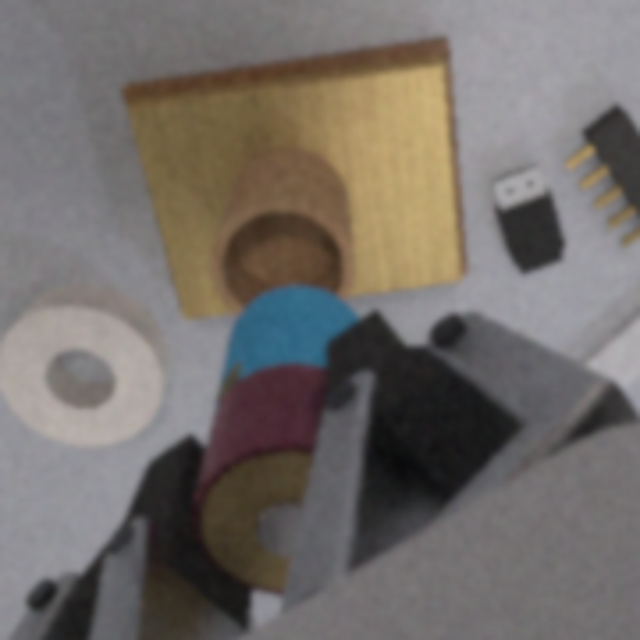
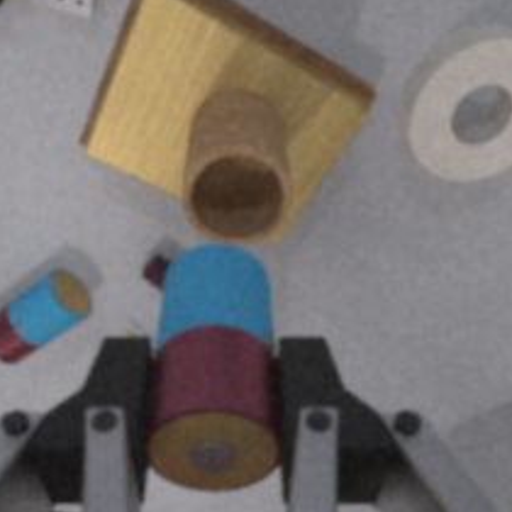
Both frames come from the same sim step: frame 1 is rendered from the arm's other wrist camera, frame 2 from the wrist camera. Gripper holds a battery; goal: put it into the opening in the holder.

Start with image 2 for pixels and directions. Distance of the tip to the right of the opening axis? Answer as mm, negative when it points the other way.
-5.3

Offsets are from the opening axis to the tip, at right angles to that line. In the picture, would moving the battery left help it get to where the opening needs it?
No

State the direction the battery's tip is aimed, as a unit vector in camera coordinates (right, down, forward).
[0.00, -0.70, 0.72]

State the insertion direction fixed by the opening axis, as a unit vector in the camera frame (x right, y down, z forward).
[0.00, -0.70, 0.72]

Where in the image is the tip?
(217, 287)

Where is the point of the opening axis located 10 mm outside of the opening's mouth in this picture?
(237, 216)

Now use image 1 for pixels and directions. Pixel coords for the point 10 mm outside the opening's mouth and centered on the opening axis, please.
(281, 286)

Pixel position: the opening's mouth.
(283, 269)

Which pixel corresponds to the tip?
(299, 350)

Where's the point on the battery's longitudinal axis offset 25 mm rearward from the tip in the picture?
(295, 423)

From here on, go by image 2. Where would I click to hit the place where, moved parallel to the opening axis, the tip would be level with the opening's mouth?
(219, 196)

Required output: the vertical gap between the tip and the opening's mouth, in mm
44.6

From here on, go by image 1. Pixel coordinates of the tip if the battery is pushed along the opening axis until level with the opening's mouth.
(304, 259)

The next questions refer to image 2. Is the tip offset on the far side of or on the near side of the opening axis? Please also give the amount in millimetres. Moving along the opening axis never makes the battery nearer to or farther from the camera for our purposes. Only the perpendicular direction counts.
1.0 mm to the near side

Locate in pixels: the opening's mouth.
(237, 199)

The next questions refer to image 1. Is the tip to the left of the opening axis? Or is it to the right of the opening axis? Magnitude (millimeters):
4.6 mm right

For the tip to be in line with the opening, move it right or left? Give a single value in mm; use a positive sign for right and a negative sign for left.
-4.6

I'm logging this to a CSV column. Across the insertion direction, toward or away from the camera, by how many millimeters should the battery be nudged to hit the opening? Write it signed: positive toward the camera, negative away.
-2.9

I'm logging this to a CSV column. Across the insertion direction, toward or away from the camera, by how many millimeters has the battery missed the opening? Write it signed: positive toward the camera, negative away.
2.9
